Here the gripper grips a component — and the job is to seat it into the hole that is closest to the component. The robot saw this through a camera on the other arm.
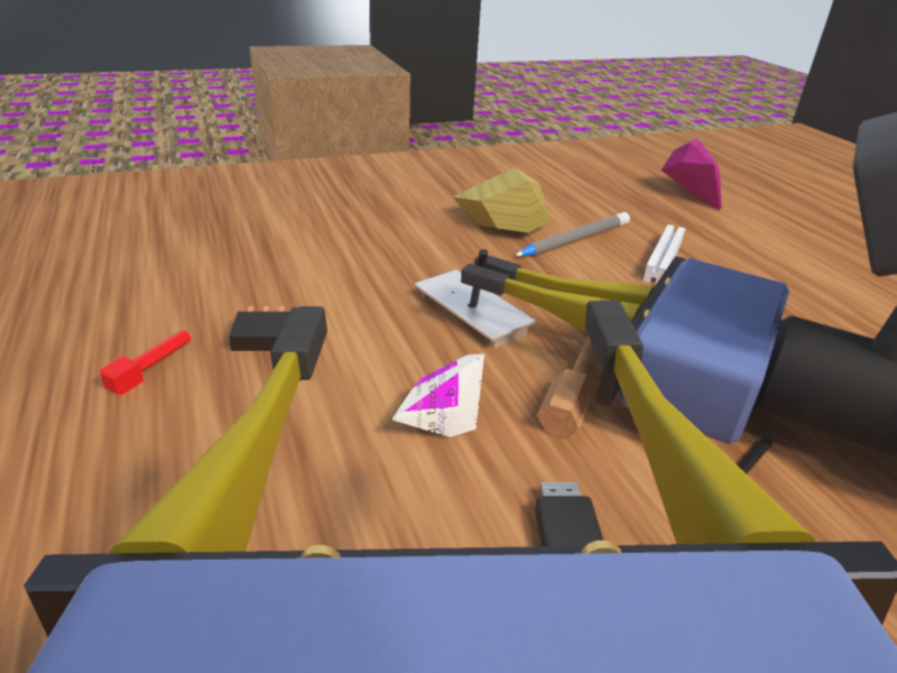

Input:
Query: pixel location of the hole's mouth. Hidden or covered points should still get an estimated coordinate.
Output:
[472, 305]

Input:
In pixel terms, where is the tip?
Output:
[473, 304]

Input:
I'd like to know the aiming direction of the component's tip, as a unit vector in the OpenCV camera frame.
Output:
[-0.11, 0.68, 0.72]

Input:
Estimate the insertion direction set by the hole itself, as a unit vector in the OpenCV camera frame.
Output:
[-0.05, 0.83, 0.56]

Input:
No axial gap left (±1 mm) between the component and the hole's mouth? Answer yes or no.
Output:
Yes

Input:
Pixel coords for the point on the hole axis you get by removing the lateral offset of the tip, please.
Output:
[472, 304]

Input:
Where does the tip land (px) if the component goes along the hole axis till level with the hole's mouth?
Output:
[473, 305]

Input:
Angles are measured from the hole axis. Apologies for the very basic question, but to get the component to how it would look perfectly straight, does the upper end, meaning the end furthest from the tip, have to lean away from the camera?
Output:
Yes

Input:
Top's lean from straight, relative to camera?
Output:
12.5° toward the camera.

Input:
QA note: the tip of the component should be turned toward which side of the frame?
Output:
Right

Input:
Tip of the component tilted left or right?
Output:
Left
